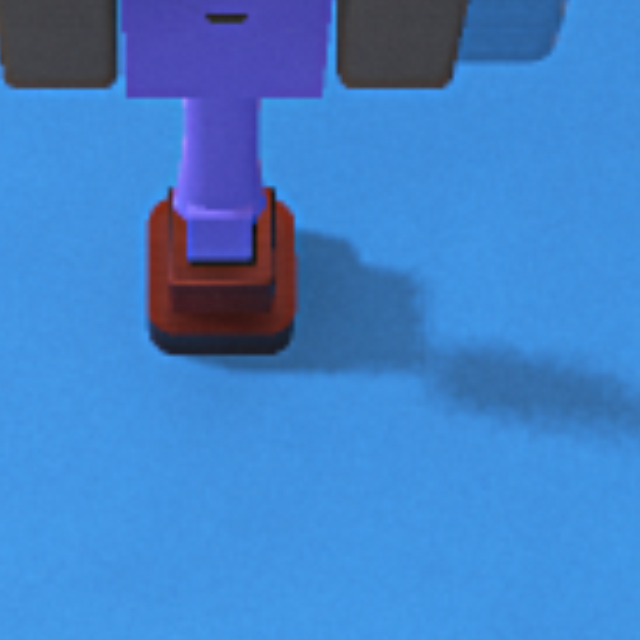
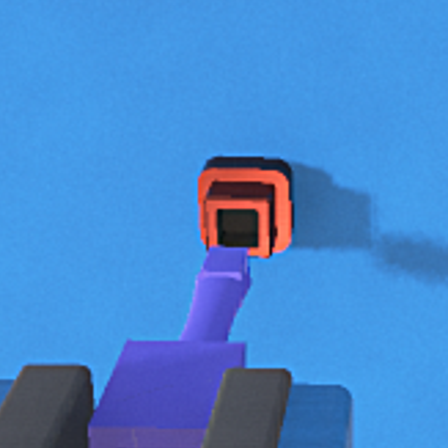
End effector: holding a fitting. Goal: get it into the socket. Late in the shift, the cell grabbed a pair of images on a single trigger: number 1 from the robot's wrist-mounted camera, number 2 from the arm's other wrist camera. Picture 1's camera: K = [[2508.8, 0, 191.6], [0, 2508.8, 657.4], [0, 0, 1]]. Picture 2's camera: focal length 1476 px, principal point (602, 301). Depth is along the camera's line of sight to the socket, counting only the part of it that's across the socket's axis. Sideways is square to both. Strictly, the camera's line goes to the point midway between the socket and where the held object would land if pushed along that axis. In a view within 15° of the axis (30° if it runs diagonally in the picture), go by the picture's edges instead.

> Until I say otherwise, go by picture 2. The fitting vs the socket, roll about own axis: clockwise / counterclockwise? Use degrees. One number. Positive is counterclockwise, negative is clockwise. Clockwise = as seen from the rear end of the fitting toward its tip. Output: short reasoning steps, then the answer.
Across its tip, its midline runs from (210, 263) to (249, 264)
Matched to the socket, that would run from (210, 263) to (249, 264)
So it's rolled about 0°
=> 0
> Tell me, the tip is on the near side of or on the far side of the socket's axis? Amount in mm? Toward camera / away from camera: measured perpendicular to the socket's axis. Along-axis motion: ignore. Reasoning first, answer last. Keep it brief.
Picture 2: tip at (230, 263), socket at (238, 228)
Picture 1: tip at (219, 231), socket at (222, 233)
Let g be the gap along the axis, d the offset away from picture 2's camera, and s the offset to the right in picture 2
s ≈ 0.6 mm
In picture 2 it looks 5.2 mm out along the axis: 0.41 g + 0.91 d = 5.2
In picture 1 it looks 0.2 mm out along the axis: 0.42 g - 0.87 d - 0.28 s = 0.2
Solving: g = 6.6 mm, d = 2.8 mm
=> far side, 2.8 mm
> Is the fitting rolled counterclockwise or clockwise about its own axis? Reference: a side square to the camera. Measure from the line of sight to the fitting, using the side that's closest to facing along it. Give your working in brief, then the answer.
Across its tip, its midline runs from (210, 263) to (249, 264)
Square to the camera, that would run from (211, 257) to (248, 269)
So it's rolled about 19° counterclockwise
=> counterclockwise
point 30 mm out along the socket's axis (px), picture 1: (226, 71)
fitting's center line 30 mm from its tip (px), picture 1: (223, 64)
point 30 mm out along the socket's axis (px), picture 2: (206, 317)
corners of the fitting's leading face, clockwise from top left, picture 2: (209, 245), (248, 246), (250, 281), (211, 280)
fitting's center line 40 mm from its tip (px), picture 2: (183, 398)
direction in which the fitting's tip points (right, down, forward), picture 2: [-0.08, -0.44, 0.90]
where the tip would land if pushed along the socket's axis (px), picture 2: (236, 245)
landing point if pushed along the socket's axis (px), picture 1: (218, 262)
